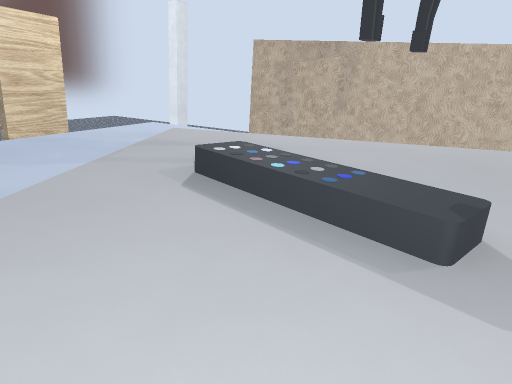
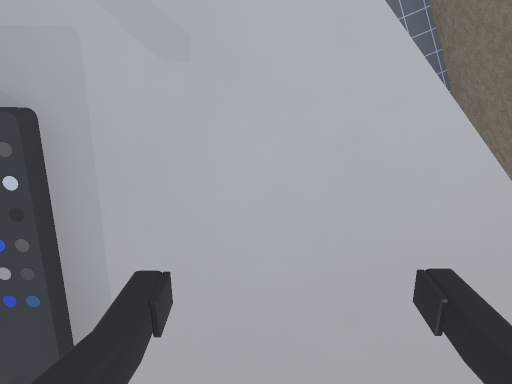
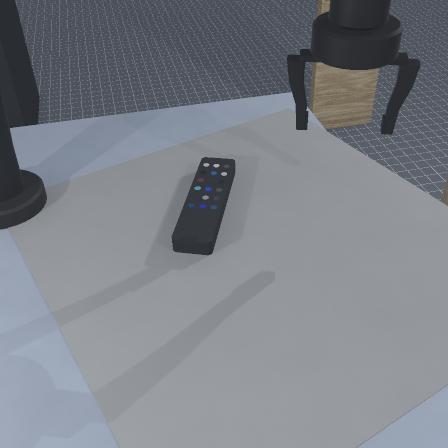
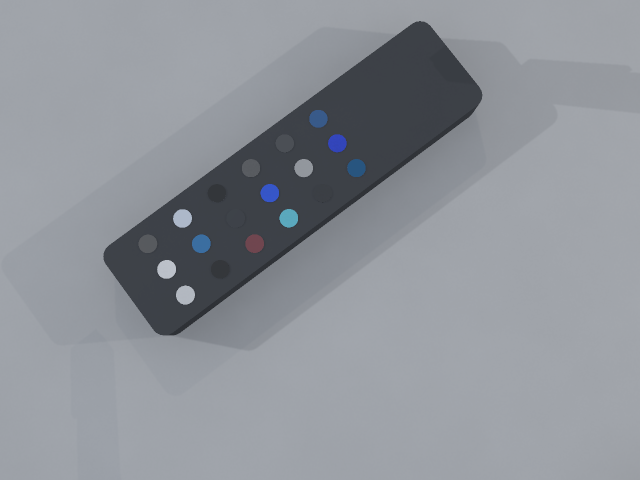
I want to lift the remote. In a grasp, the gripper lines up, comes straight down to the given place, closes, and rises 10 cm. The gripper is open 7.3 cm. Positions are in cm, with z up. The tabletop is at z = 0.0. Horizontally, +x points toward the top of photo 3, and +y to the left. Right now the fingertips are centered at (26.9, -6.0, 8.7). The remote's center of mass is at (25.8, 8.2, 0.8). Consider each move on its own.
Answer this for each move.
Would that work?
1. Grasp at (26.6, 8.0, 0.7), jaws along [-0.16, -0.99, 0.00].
Yes
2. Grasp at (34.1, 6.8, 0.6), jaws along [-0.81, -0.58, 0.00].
No
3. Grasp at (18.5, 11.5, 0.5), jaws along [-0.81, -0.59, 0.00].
No
